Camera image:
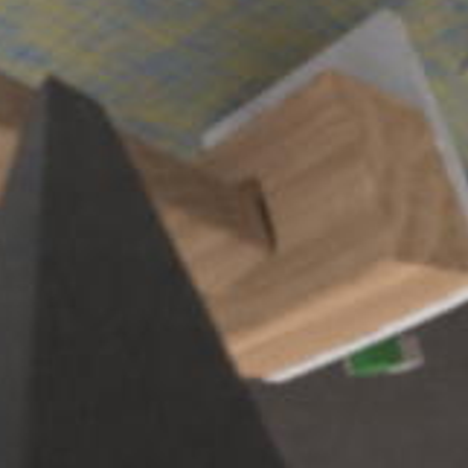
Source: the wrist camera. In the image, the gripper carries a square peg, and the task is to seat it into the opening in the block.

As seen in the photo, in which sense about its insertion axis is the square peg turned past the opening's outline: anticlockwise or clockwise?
anticlockwise

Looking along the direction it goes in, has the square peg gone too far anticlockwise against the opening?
Yes

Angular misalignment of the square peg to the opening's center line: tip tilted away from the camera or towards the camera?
Towards

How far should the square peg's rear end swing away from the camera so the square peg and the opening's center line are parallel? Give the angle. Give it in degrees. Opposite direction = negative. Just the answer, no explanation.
-5

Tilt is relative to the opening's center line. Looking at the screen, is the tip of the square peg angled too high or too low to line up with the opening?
Too low

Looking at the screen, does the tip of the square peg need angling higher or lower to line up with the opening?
Higher

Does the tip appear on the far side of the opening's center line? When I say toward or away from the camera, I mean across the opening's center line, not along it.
No

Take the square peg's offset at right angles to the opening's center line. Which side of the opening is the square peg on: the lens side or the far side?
the lens side
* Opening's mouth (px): x=235, y=229
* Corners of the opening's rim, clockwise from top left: x=194, y=208, x=257, y=170, x=280, y=252, x=213, y=287
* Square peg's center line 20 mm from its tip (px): x=148, y=207
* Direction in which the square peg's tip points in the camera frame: [0.80, 0.38, 0.47]
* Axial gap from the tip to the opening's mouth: 1.7 mm
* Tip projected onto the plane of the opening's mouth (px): x=241, y=246
